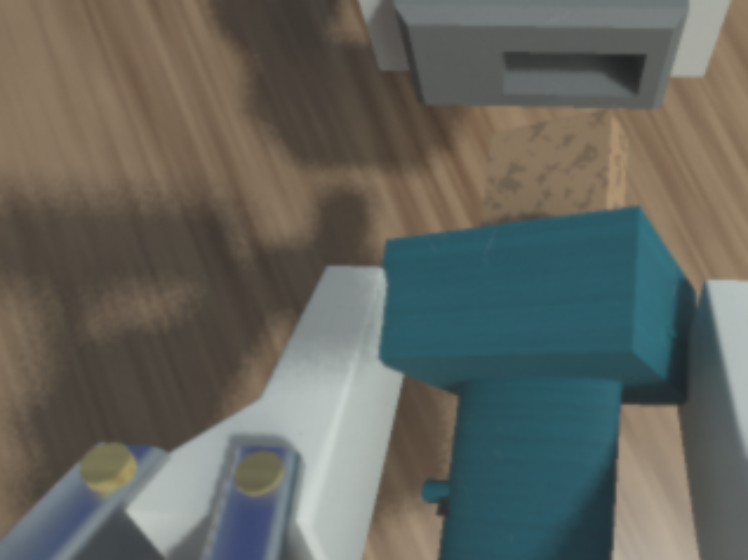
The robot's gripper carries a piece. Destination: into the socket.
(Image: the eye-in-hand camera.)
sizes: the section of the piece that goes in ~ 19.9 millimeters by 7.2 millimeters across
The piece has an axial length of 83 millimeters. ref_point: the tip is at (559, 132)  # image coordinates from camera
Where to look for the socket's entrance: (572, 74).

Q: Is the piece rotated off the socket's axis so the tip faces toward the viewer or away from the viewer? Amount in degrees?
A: toward, 3°
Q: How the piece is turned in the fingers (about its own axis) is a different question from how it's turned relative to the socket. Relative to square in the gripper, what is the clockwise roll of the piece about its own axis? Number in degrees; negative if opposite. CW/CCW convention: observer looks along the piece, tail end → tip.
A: -26
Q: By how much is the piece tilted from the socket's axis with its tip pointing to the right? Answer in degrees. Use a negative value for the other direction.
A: +3
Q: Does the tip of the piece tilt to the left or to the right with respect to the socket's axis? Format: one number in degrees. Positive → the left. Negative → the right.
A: -3
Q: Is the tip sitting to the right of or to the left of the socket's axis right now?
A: left
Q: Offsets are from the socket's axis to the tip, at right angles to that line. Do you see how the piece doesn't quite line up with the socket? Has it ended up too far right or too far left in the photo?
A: It's ended up too far left.
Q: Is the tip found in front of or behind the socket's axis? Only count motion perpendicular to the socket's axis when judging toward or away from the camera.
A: in front
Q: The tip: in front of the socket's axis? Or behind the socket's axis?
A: in front
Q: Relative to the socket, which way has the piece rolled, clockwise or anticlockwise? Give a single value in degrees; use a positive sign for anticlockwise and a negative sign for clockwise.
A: +25
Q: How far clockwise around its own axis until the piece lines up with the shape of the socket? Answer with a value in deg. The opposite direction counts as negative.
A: +25
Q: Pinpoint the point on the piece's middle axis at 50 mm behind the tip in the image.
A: (529, 459)
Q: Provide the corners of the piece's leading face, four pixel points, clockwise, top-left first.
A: (495, 132), (609, 108), (624, 133), (514, 154)
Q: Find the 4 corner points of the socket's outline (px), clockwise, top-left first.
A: (501, 51), (647, 54), (637, 96), (503, 93)
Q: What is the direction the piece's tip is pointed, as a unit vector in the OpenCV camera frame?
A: [0.10, -0.95, 0.30]
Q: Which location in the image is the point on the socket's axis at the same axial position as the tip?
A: (570, 139)
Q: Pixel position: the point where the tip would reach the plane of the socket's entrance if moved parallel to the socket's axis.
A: (561, 67)
